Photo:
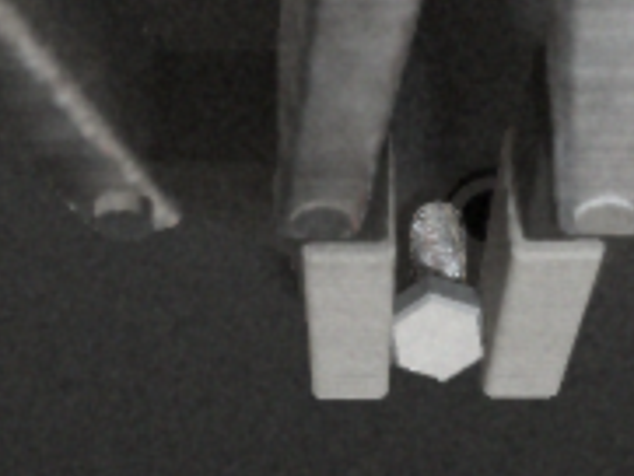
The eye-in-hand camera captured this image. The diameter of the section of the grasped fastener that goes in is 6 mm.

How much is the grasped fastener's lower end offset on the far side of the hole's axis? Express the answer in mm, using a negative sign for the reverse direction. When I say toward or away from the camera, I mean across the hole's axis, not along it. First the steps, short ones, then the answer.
Leading end at (437, 223), hole at (490, 216)
Gap along the axis ≈ 5.8 mm
Pushed straight in, it lands at (434, 198)
Its miss has a component of 26.8 px closer to the camera
Scale that way ≈ 7.6 px/mm
Offset = 26.8 / 7.6 = 3.5 mm
So: -3.5
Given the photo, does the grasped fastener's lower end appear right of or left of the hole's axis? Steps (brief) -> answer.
Leading end at (437, 223), hole at (490, 216)
Gap along the axis ≈ 5.8 mm
Pushed straight in, it lands at (434, 198)
Its miss has a component of 53.0 px left
Scale that way ≈ 8.74 px/mm
Offset = 53.0 / 8.74 = 6.1 mm
So: left
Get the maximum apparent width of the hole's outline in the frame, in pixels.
61
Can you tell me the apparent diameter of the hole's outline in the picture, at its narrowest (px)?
52
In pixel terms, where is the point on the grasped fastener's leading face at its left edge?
(411, 227)
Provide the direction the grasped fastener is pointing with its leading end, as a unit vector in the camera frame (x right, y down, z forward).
[0.05, -0.63, 0.78]
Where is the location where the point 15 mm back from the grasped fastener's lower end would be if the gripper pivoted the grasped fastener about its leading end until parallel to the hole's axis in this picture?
(446, 298)
